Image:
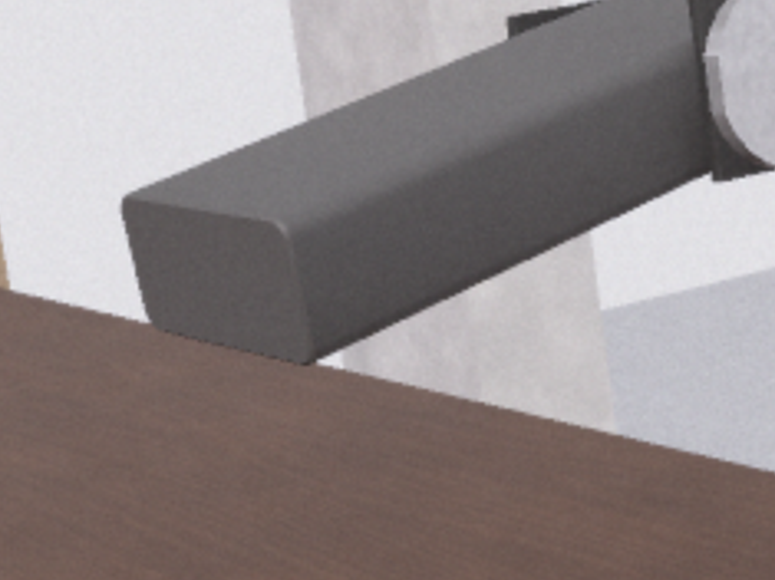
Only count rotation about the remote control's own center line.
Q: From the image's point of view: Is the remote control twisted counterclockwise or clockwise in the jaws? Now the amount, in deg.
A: Clockwise, 8°
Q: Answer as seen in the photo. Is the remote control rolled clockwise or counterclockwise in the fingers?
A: Clockwise
